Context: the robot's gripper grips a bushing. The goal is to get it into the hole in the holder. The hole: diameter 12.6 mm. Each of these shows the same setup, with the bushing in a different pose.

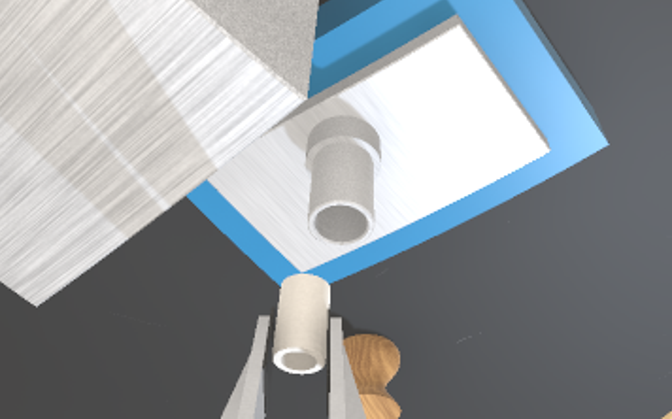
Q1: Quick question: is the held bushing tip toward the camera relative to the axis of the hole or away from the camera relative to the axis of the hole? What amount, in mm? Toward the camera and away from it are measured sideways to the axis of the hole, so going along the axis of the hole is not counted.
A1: Away, 8.4 mm
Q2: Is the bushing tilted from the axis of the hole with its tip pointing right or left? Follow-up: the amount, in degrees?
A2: Right, 1°
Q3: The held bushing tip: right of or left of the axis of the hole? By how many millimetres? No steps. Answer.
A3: Left, 7.3 mm
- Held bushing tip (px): (305, 288)

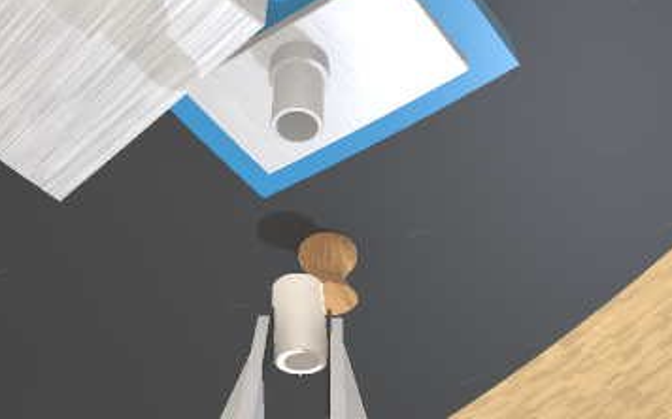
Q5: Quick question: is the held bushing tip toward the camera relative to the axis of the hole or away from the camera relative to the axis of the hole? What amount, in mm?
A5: Toward, 8.3 mm
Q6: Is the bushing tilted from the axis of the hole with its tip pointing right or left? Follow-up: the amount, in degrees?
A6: Left, 3°
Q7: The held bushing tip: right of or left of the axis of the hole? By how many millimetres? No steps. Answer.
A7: Right, 1.7 mm
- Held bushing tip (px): (297, 288)

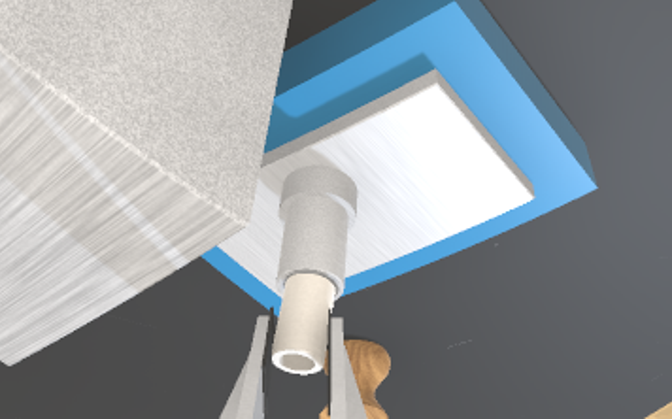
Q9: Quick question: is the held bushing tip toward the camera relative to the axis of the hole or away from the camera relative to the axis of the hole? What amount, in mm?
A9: Toward, 3.8 mm
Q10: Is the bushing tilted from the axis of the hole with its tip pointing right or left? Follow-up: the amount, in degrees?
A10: Right, 3°
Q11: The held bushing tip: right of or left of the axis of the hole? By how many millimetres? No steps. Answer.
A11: Right, 0.1 mm
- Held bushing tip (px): (310, 287)

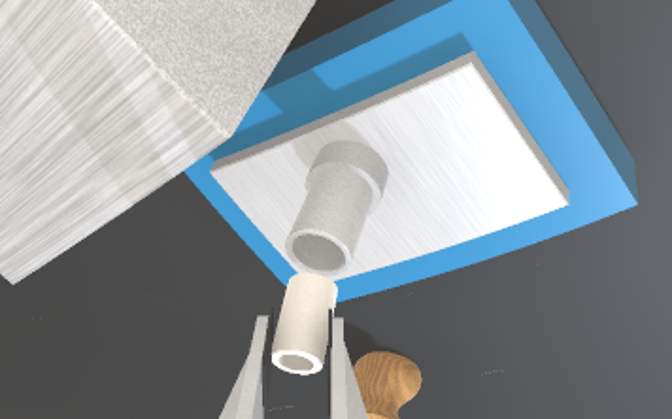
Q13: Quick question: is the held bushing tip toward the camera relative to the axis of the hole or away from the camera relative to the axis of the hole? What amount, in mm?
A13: Away, 3.7 mm
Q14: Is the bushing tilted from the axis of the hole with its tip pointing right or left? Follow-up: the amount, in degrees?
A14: Left, 7°
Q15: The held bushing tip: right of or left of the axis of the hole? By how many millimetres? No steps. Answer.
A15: Right, 1.8 mm
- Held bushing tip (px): (313, 286)

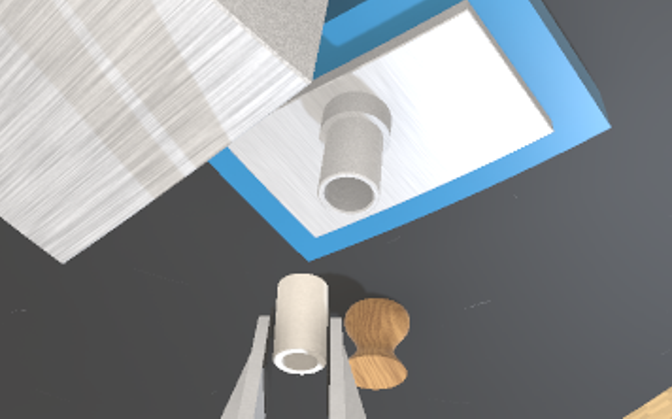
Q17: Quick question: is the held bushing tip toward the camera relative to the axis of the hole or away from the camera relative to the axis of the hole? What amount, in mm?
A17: Away, 4.3 mm
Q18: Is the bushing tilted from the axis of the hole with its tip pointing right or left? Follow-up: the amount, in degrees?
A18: Left, 5°
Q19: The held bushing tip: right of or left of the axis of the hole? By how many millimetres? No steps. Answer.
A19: Left, 7.9 mm
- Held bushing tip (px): (302, 288)

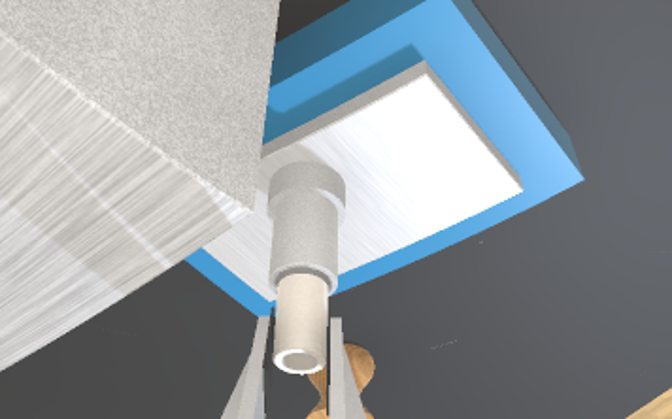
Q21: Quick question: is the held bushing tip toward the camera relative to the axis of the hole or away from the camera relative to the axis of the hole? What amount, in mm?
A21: 0.0 mm
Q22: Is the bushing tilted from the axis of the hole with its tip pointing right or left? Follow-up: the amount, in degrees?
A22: 0°
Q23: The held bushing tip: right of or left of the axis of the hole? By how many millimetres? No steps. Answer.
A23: 0.0 mm
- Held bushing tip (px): (302, 288)
